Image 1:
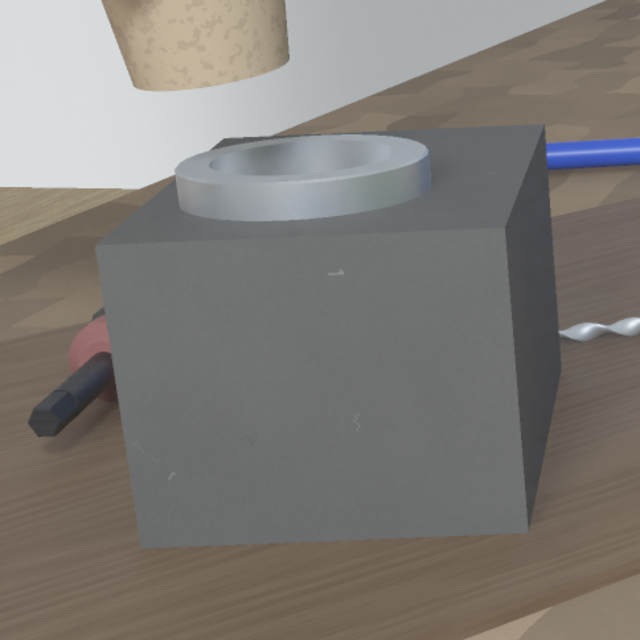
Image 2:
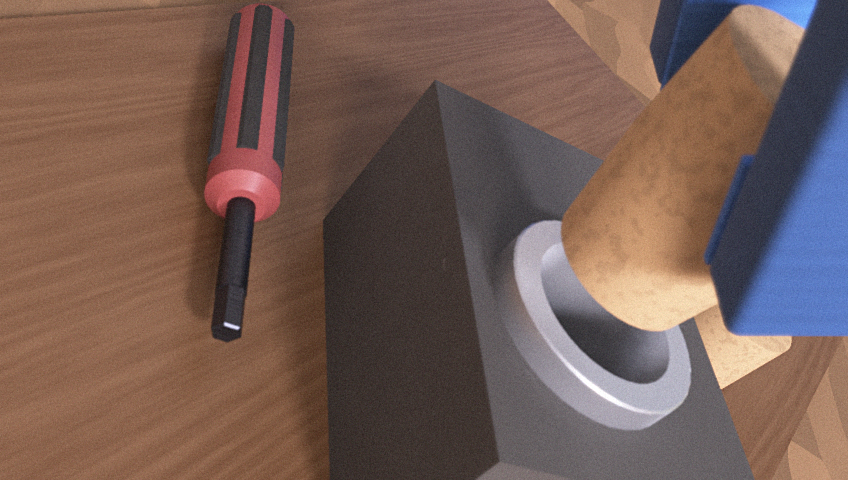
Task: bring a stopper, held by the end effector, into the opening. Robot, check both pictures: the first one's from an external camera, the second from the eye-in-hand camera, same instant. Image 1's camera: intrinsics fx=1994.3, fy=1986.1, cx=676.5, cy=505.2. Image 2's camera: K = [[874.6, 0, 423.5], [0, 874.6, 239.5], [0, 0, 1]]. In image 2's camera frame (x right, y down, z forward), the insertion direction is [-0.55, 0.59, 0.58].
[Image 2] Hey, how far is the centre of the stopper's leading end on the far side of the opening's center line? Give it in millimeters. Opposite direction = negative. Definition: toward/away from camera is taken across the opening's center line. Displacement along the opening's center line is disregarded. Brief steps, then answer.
Image 2: leading end at x=624, y=262, opening at x=606, y=310
Image 1: leading end at x=211, y=71, opening at x=302, y=157
Let g be the gap along the axis, d the offset away from image 2's camera, and s the offset downward in image 2
s ≈ -4.1 mm
In image 2 it looks 7.0 mm out along the axis: 0.86 g + 0.5 d + 0.01 s = 7.0
In image 1 it looks -12.7 mm across the axis (right is positive): 0.86 d + 0.51 s = -12.7
Solving: g = 15.4 mm, d = -12.3 mm
Answer: -12.3
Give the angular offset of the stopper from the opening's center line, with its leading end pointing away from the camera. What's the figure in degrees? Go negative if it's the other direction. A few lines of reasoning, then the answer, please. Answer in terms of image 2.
If it were straight, the stopper would be seen about 63° from end-on
It's seen about 57° from end-on
Its rear end leans 63 - 57 = 6° closer to the camera, so its leading end points farther from the camera
Answer: +6
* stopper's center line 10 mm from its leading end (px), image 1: x=197, y=8
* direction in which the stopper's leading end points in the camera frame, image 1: [0.12, 0.90, 0.41]
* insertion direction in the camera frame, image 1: [0.05, 0.93, 0.35]
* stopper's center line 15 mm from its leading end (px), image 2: x=689, y=207
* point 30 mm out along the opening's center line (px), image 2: x=732, y=207
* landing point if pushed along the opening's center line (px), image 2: x=562, y=315
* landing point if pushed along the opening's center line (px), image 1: x=223, y=166
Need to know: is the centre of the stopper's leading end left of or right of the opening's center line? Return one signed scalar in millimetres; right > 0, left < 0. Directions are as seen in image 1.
-12.8
